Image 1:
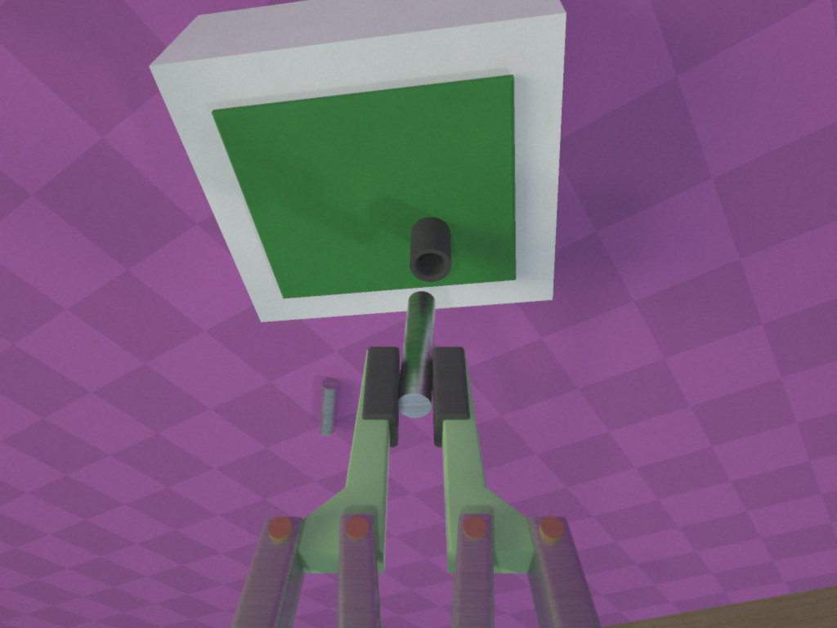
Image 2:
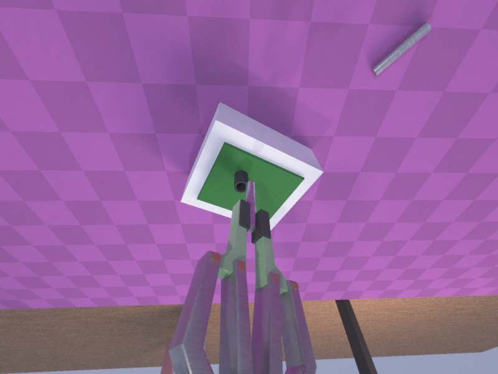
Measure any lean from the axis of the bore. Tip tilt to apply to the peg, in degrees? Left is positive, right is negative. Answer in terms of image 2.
+2.5°
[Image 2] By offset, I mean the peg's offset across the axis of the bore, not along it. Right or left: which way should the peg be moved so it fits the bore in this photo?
left
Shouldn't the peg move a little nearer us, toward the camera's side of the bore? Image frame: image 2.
No
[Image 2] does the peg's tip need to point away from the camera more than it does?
yes
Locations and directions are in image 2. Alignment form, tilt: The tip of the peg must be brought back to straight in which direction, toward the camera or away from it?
The tip must be brought back 6.1° away from the camera.
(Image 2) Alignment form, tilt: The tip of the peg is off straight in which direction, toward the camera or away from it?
The tip is off straight by 6.1° toward the camera.
